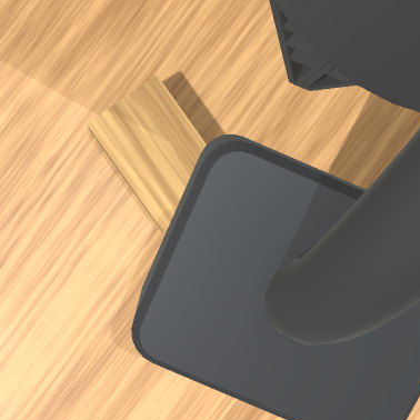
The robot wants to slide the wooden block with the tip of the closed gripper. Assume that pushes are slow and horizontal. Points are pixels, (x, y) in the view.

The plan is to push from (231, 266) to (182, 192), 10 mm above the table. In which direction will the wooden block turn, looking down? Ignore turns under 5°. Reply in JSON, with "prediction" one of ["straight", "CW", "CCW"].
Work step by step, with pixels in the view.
In the view, it goes mostly up.
The center of mass is at (159, 156).
The push's line passes through the center of mass.
Pushing up, through the center of mass, slides it with almost no turn.
Answer: {"prediction": "straight"}
